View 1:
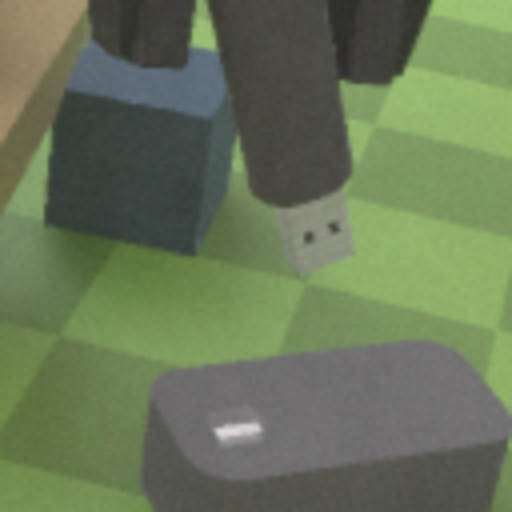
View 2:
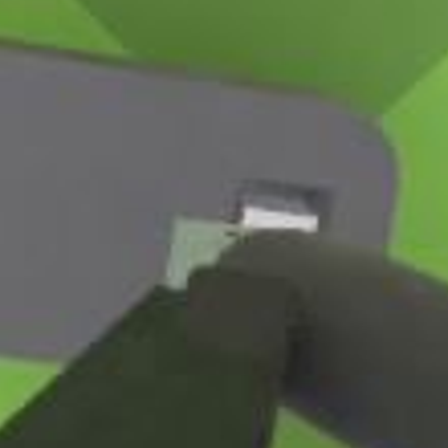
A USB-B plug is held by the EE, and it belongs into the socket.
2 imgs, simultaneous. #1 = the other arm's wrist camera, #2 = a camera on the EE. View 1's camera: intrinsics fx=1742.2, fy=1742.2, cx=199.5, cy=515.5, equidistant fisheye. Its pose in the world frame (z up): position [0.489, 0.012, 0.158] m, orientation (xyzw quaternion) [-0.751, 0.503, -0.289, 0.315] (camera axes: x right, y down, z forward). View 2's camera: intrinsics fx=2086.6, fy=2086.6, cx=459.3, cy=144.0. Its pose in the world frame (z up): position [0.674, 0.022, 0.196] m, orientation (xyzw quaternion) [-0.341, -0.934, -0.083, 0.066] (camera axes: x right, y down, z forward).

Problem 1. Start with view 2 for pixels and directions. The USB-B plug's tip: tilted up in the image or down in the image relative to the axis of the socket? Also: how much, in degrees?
2.9° up

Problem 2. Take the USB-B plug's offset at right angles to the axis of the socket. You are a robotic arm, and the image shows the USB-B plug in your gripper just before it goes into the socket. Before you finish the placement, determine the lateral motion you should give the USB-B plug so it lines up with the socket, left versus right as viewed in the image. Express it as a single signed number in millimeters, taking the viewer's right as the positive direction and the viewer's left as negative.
+7.3 mm

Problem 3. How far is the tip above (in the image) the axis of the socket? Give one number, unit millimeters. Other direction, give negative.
1.0

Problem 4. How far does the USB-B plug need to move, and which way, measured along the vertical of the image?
1.0 mm toward the bottom

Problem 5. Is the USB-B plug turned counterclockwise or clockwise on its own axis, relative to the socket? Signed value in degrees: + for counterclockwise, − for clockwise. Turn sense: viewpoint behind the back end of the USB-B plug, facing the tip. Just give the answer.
-0.2

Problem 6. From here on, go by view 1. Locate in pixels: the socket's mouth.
[238, 425]

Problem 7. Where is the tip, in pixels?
[316, 251]

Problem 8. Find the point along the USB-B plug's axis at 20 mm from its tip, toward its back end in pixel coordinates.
[291, 128]

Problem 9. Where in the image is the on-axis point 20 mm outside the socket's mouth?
[258, 304]

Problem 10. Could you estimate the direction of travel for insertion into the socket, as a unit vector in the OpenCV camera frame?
[-0.12, 0.76, 0.63]

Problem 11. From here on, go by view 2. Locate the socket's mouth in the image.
[280, 226]

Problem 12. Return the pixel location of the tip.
[216, 271]

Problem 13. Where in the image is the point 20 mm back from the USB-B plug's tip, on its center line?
[336, 331]

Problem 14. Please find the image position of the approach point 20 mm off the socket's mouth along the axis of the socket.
[304, 265]

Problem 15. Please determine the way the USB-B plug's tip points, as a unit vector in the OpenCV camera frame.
[-0.49, -0.15, 0.86]

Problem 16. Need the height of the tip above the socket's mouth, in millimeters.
27.2

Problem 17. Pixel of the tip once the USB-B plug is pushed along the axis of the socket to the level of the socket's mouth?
[196, 218]

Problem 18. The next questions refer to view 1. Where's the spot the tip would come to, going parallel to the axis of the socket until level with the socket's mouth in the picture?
[286, 417]

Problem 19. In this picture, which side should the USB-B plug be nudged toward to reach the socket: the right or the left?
It should be nudged toward the left.

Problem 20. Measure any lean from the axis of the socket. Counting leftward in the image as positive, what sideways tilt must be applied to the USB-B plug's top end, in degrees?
-16.8°

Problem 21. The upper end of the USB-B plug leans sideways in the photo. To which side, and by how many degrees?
Left, 16.8°
